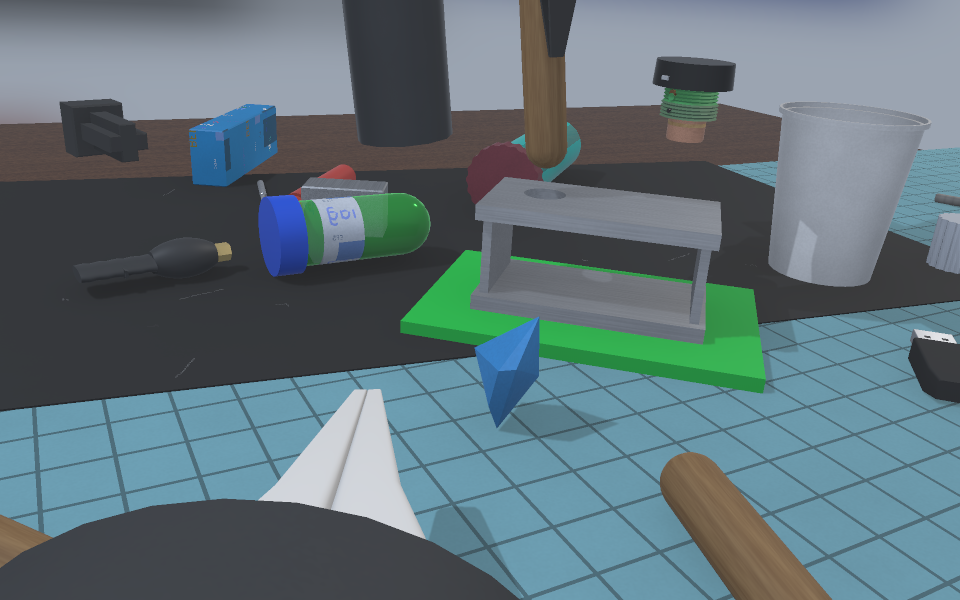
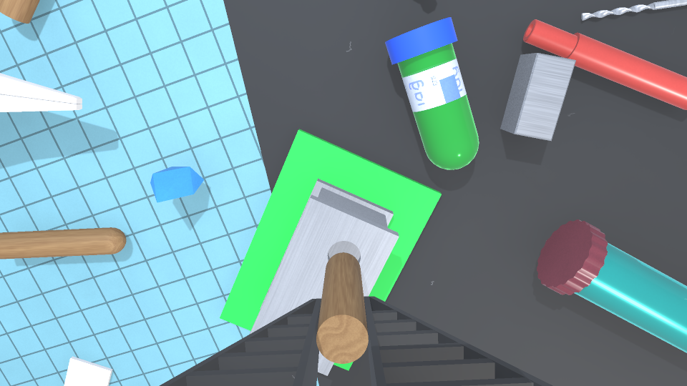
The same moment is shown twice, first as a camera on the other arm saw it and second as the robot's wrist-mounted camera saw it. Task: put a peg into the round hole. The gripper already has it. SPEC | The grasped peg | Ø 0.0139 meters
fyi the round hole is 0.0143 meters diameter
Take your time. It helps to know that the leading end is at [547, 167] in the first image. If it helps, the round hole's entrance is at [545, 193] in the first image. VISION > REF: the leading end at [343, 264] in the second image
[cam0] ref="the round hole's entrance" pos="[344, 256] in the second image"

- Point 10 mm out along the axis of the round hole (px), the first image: [547, 164]
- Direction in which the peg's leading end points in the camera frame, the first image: [0.06, 0.93, 0.36]
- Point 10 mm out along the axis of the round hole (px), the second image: [343, 266]
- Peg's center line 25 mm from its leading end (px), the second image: [342, 286]
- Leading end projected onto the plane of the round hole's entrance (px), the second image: [343, 256]
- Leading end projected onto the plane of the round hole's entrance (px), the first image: [544, 194]
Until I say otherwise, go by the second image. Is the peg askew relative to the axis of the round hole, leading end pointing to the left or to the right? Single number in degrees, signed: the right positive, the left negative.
-1
